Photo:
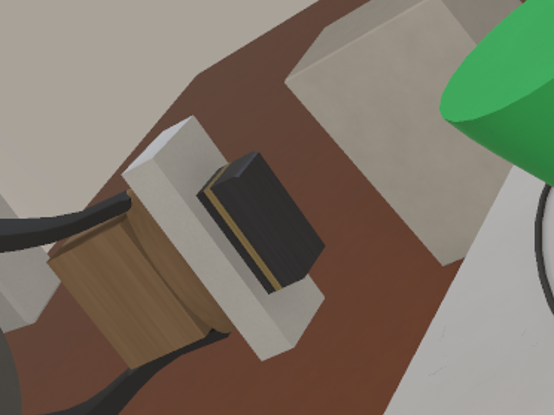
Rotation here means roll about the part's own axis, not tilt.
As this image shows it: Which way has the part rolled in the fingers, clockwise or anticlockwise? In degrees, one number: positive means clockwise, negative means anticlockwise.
5
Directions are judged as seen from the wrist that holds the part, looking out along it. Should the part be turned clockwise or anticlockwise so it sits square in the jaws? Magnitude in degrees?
Clockwise, 5 degrees
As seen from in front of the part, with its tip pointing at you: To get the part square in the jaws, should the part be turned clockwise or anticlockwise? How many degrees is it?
Anticlockwise, 5 degrees
